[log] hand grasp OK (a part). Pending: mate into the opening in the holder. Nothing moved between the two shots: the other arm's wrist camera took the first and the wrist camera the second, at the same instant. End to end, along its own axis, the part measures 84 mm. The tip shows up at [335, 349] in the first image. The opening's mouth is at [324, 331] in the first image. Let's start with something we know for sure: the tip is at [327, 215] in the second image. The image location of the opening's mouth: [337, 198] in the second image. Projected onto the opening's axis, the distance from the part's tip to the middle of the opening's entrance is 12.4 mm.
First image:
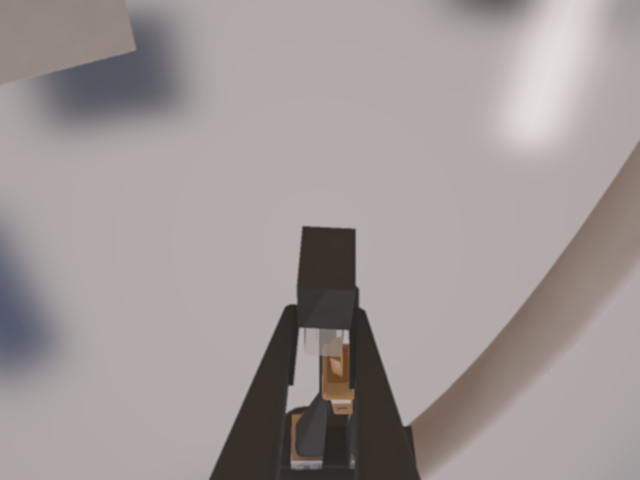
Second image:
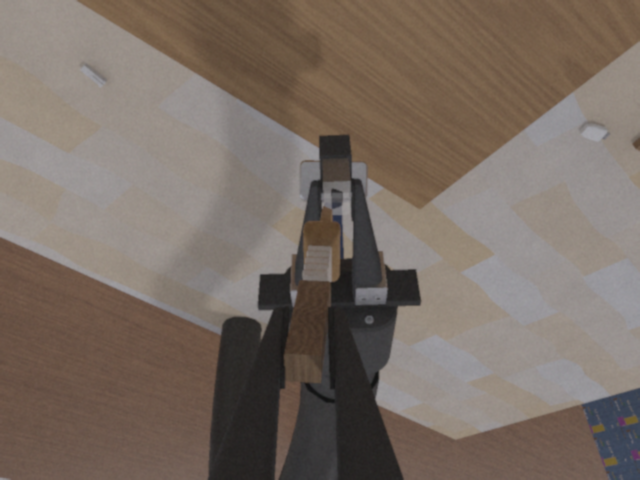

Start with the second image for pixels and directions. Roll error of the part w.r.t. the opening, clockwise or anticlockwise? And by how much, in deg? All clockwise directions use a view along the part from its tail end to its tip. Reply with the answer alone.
clockwise, 2°

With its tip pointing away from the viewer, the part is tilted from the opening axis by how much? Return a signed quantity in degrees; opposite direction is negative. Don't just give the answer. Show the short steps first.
If it were straight, the part would be seen about 35° from end-on
It's seen about 28° from end-on
Its tail end leans 35 - 28 = 7° toward the viewer, so its tip points away from the viewer
Answer: 7

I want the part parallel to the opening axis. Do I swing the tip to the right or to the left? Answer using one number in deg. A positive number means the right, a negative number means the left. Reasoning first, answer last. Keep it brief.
Tip at [327, 215]
50 mm back along its center line: [315, 289]
If it were straight, that would be at [329, 306]
The difference has a component of 13.2 px to the left
At about 3.2 px/mm, that's 13.2 / 3.2 = 4.1 mm
Its tail end leans asin(4.1 / 50) = 5° that way, so its tip points to the right
Answer: -5
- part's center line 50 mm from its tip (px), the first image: [340, 386]
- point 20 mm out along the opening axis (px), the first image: [322, 358]
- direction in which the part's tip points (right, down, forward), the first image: [-0.08, -0.51, -0.86]
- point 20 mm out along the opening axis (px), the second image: [338, 227]
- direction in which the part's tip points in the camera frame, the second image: [0.09, -0.50, 0.86]
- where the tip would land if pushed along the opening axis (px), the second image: [327, 198]
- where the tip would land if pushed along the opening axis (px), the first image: [337, 331]
